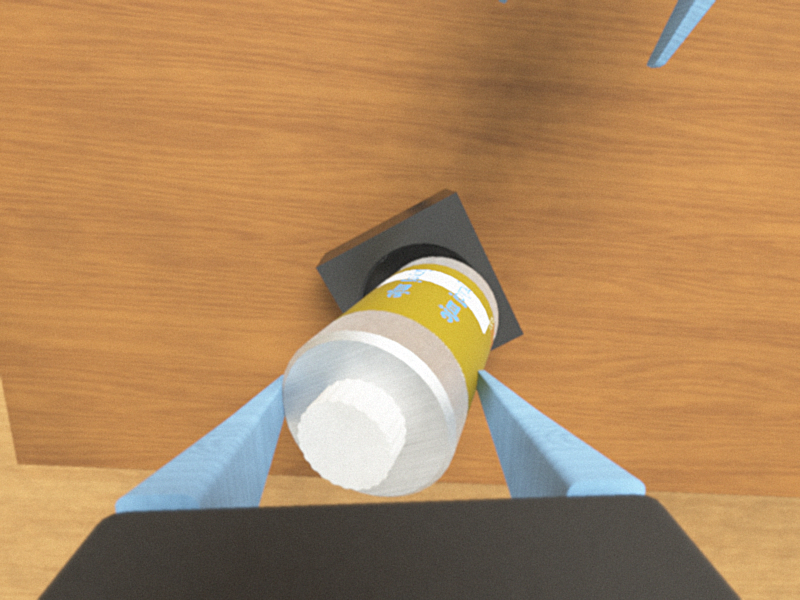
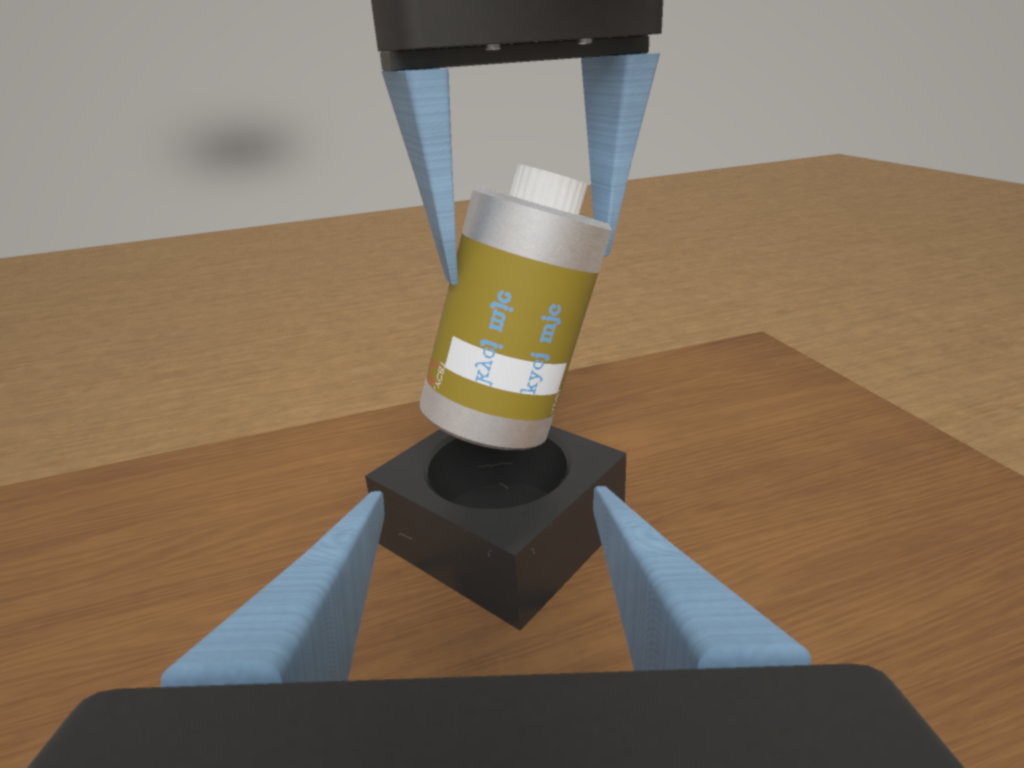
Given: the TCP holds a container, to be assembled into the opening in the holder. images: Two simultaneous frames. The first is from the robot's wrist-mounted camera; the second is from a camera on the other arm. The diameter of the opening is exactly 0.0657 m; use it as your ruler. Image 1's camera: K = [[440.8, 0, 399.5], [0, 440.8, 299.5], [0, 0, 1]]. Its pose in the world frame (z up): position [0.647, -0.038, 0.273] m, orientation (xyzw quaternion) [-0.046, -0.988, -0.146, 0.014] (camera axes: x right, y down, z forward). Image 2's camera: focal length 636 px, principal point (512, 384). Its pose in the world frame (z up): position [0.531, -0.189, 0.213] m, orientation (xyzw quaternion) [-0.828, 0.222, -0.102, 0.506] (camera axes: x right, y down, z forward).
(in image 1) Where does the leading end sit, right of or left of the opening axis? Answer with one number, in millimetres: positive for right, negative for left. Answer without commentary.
+8

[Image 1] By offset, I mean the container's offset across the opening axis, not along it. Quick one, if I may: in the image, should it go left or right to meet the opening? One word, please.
left

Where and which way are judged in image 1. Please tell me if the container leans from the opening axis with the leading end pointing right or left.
Right

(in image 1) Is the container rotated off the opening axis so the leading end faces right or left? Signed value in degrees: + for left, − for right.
-21

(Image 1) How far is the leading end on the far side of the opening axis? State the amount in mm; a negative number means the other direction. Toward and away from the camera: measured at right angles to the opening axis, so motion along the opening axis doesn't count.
-2

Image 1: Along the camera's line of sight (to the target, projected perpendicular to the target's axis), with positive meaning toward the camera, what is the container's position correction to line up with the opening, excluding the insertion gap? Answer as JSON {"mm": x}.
{"mm": -2}
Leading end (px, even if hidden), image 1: (439, 313)
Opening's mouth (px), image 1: (421, 305)
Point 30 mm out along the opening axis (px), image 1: (427, 324)
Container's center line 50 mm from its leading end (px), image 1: (408, 356)
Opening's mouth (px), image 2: (497, 461)
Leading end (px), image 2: (482, 422)
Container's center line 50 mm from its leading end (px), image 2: (513, 314)
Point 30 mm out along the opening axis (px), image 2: (492, 406)
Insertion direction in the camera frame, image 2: [0.06, 0.88, 0.47]
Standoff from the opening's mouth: 26 mm
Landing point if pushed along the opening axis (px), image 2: (487, 470)
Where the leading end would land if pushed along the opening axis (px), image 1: (433, 298)
